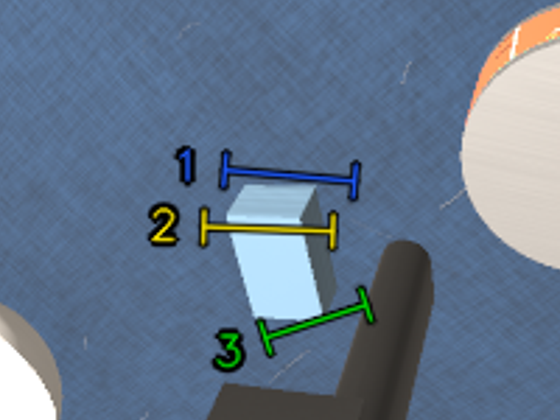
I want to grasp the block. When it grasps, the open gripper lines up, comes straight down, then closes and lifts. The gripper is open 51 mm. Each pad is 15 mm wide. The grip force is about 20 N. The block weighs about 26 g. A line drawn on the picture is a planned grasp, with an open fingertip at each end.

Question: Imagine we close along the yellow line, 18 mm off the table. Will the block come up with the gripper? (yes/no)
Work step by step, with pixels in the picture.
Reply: Open fingertips: (203, 226) and (332, 231)
Way in: clear.
The fingers overlap it by 3 mm from their tips.
Width at the pads: 28 mm
Once gripped, the pads press on it head-on.
Weight: about 26 g
Center of mass: (283, 253), 17 mm horizontally from the middle of where it's gripped
The pads can hold that.
Answer: yes
